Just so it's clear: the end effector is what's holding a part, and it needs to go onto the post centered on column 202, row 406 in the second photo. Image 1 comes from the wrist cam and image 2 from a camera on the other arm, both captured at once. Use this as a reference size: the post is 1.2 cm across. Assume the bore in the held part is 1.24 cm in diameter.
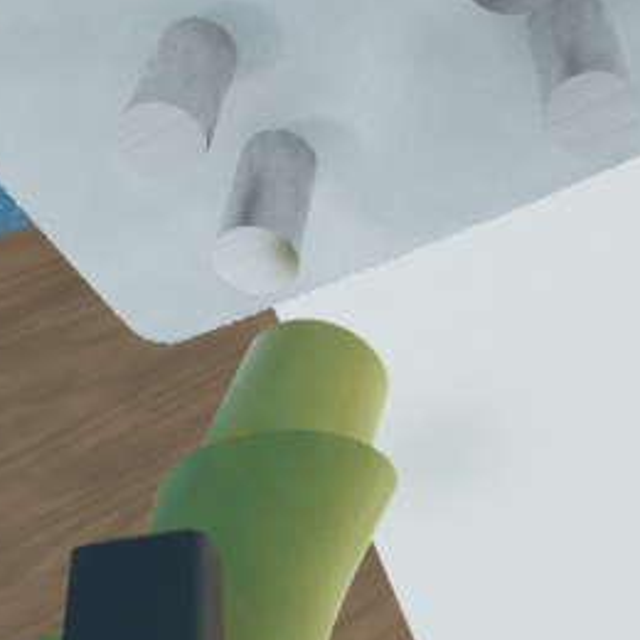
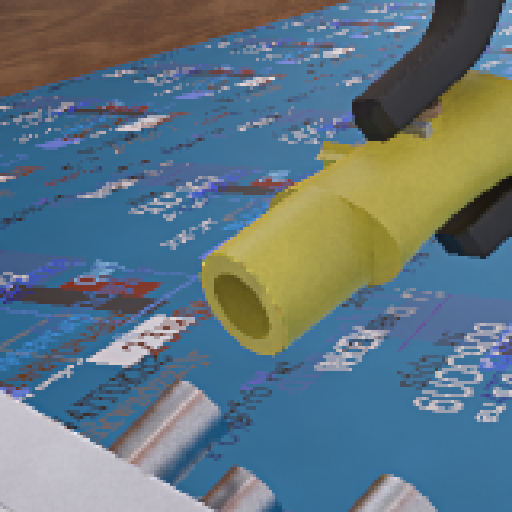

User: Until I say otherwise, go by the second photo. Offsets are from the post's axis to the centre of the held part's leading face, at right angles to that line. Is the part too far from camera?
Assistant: No

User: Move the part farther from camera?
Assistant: Yes

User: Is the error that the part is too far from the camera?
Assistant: No

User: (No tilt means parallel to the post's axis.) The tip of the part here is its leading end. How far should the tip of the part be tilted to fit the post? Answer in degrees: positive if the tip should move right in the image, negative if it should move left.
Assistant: +6°

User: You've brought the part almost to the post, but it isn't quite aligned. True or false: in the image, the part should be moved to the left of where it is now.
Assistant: False

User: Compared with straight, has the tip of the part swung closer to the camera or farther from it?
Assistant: closer

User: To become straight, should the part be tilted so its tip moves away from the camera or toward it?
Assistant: It should be tilted so its tip moves away from the camera.

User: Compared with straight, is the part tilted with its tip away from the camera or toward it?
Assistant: It's tilted with its tip toward the camera.
